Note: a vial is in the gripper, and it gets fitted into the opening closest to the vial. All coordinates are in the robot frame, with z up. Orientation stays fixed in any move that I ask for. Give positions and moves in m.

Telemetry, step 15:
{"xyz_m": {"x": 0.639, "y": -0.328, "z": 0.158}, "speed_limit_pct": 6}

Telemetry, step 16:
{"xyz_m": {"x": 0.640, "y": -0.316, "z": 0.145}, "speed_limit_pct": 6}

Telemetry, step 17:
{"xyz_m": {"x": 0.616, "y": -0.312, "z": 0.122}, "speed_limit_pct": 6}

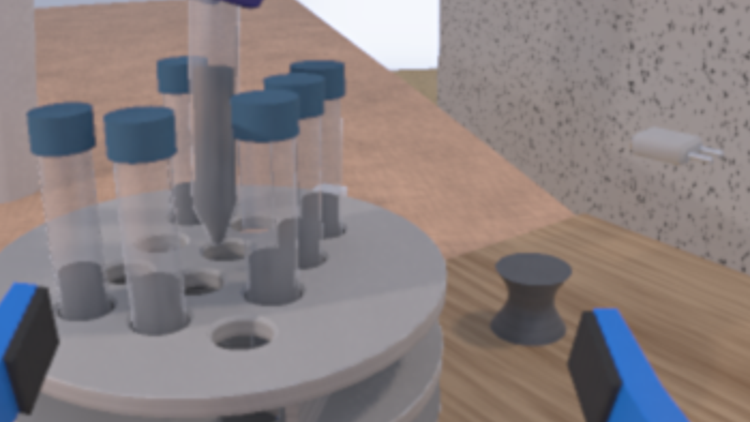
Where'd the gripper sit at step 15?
{"x": 0.639, "y": -0.328, "z": 0.158}
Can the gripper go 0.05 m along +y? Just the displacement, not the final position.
{"x": 0.000, "y": 0.050, "z": 0.000}
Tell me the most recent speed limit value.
6%
